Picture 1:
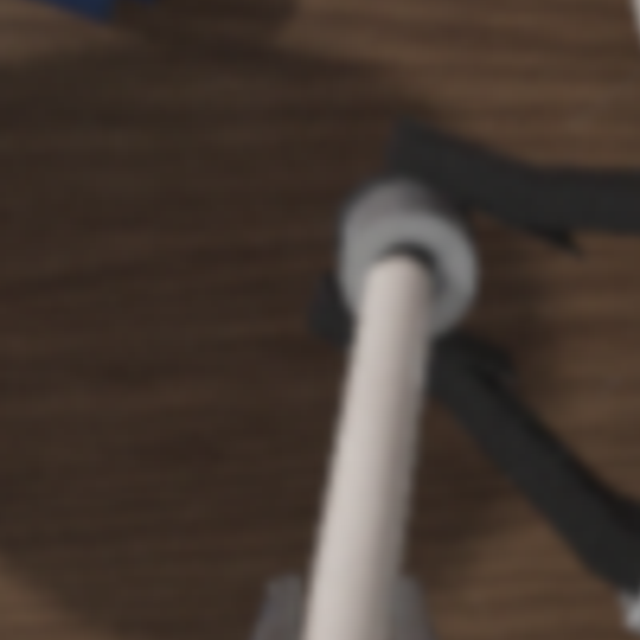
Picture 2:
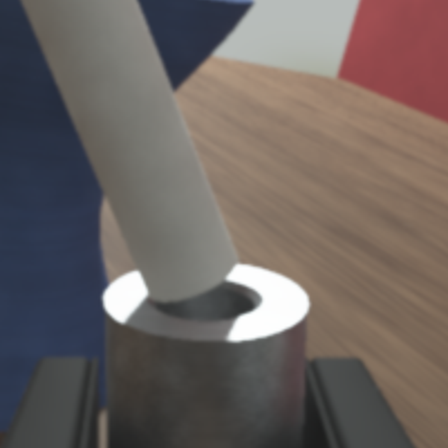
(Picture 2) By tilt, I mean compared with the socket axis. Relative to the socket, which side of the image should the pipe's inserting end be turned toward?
Left
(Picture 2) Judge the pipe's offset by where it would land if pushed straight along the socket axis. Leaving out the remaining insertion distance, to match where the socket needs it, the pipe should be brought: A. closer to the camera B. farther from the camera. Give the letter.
A
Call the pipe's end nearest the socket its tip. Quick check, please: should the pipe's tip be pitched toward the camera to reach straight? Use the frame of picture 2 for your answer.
Yes
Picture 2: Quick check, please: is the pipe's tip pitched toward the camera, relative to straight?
No
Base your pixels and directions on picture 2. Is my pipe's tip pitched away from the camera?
Yes.
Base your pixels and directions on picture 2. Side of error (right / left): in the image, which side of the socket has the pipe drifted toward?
Left
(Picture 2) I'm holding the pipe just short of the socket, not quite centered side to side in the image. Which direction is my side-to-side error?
Leftward.
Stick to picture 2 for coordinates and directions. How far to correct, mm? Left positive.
-1 mm
